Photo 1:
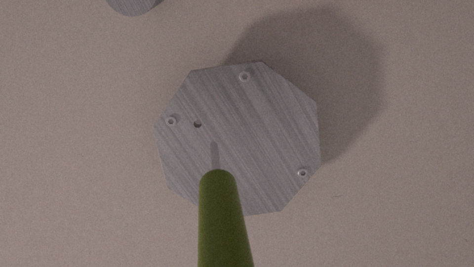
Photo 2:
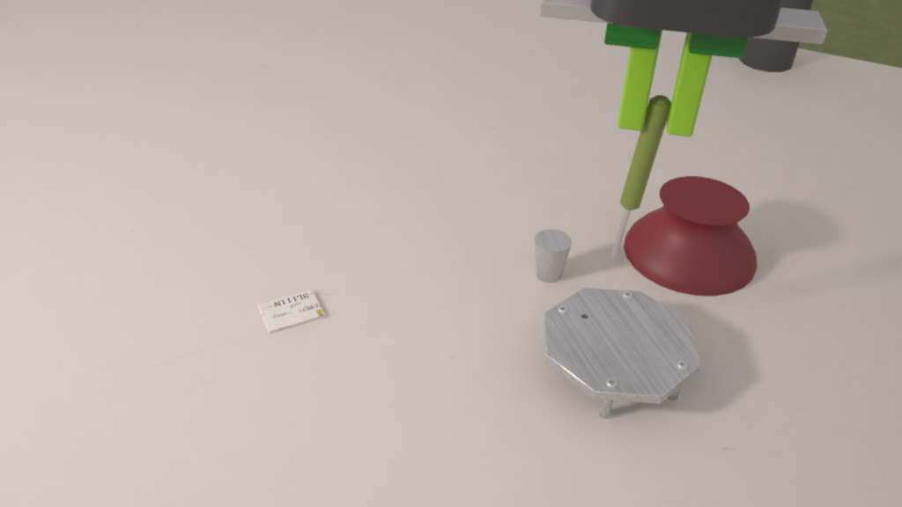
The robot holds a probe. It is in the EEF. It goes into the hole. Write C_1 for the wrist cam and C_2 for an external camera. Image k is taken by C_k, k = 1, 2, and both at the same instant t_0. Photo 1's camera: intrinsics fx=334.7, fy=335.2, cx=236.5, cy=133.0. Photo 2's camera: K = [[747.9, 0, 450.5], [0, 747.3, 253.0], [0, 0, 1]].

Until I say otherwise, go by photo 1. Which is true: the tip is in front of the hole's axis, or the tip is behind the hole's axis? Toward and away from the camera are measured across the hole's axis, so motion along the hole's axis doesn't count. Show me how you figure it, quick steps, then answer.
Photo 1: tip at [213, 141], hole at [197, 124]
Photo 2: tip at [612, 259], hole at [584, 316]
Let g be the gap along the axis, d the offset away from photo 1's camera, and s the offset to the right in photo 1
s ≈ 7.5 mm
In photo 1 it looks 4.2 mm out along the axis: 0.32 g + 0.95 d - 0.07 s = 4.2
In photo 2 it looks 30.7 mm out along the axis: 0.75 g - 0.65 d - 0.13 s = 30.7
Solving: g = 36.0 mm, d = -7.2 mm
Answer: in front

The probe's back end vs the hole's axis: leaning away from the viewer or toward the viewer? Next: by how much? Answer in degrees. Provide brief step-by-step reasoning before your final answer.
If it were straight, the probe would be seen about 21° from end-on
It's seen about 20° from end-on
Its back end leans 21 - 20 = 1° toward the viewer, so its tip points away from the viewer
Answer: 1° toward

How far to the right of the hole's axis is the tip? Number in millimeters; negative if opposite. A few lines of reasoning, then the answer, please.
Tip at [213, 141], hole at [197, 124]
Gap along the axis ≈ 36.2 mm
Pushed straight in, it lands at [216, 112]
Its miss has a component of 16.5 px to the right
Scale that way ≈ 2.21 px/mm
Offset = 16.5 / 2.21 = 7.5 mm
Answer: 7.5

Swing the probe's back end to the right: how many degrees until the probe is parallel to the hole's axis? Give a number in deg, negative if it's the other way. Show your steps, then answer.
Tip at [213, 141]
50 mm back along its center line: [221, 222]
If it were straight, that would be at [202, 225]
The difference has a component of 18.0 px to the right
At about 4.77 px/mm, that's 18.0 / 4.77 = 3.8 mm
Its back end leans asin(3.8 / 50) = 4° that way, so its tip points to the left
Answer: -4
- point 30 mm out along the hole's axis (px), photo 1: [190, 148]
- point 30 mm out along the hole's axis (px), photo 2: [592, 272]
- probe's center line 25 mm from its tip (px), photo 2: [625, 218]
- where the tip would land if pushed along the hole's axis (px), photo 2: [602, 312]

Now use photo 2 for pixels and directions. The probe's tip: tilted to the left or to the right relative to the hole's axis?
left

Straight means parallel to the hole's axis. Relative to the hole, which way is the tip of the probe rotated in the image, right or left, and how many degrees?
Left, 5 degrees

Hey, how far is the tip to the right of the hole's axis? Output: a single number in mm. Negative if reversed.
8.7

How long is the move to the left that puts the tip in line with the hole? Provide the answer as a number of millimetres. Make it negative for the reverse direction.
8.7
